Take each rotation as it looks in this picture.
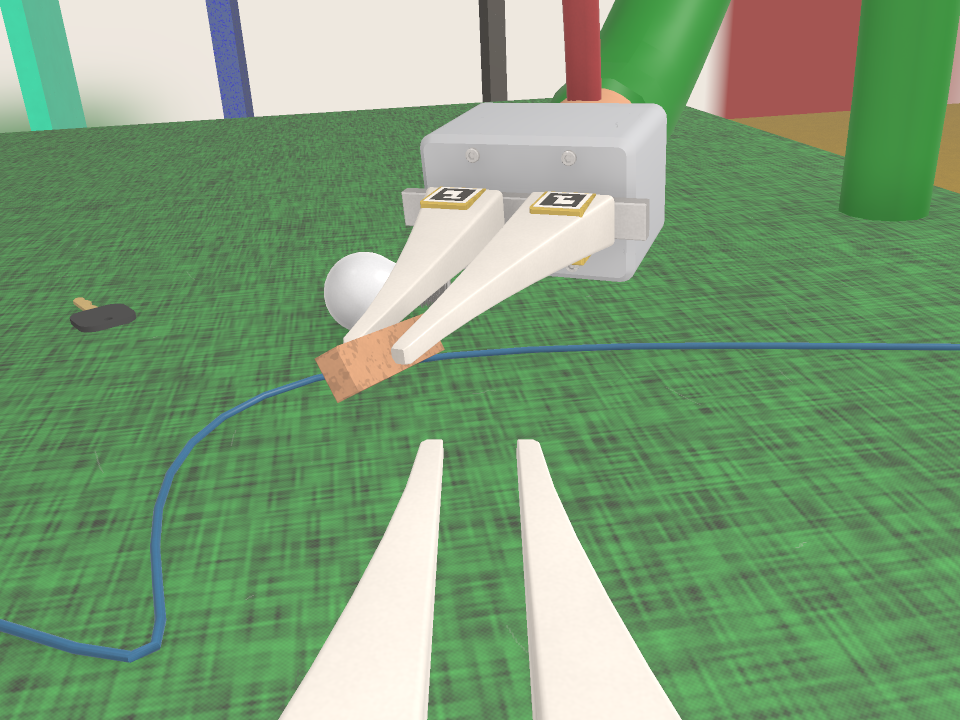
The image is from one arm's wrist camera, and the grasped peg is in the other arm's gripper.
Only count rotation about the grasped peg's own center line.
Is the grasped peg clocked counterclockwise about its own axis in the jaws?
Yes
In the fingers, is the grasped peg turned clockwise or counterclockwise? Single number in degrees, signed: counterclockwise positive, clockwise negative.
31.2
